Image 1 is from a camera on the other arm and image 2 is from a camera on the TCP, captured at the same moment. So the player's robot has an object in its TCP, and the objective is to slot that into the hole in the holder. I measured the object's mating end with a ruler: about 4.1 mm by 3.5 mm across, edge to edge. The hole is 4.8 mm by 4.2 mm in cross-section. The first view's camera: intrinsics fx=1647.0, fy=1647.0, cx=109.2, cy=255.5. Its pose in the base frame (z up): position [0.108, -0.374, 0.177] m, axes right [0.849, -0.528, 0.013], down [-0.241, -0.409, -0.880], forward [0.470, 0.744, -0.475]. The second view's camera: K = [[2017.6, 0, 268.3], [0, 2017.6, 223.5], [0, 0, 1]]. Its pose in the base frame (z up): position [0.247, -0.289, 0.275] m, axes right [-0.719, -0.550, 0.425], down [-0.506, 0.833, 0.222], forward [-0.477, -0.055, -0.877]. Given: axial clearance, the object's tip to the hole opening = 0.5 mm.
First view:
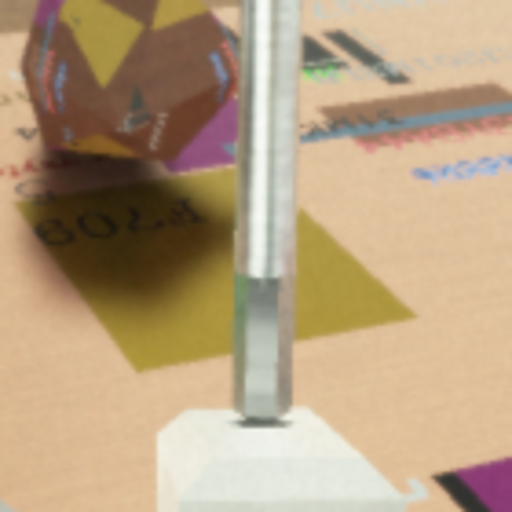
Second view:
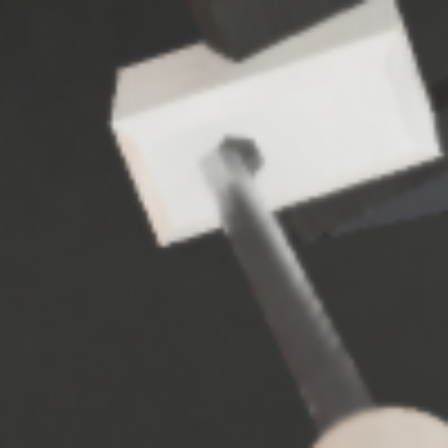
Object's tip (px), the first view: [261, 413]
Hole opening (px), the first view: [260, 423]
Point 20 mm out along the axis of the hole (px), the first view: [259, 125]
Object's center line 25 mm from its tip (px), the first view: [270, 45]
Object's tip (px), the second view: [220, 165]
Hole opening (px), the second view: [237, 160]
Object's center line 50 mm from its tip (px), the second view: [339, 401]
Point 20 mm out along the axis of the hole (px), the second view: [235, 255]
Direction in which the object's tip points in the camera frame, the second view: [-0.18, -0.34, 0.92]
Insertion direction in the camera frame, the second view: [-0.01, -0.41, 0.91]
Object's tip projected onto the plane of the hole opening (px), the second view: [220, 163]
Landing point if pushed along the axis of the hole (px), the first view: [261, 420]

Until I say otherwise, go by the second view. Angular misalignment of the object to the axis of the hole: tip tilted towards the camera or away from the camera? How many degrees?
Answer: Away, 4°

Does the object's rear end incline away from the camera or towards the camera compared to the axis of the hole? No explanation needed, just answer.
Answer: Towards

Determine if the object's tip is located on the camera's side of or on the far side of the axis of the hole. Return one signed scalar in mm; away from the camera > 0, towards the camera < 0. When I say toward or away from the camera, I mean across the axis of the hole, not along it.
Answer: 0.4

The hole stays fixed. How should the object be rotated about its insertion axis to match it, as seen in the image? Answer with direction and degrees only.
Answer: counterclockwise 8 degrees

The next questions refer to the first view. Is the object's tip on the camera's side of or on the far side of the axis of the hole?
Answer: Far side

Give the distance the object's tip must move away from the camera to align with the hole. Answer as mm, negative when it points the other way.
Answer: -1.6

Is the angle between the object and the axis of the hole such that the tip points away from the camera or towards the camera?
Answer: Away

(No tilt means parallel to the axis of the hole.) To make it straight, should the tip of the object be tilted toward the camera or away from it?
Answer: The tip should be tilted 11° toward the camera.
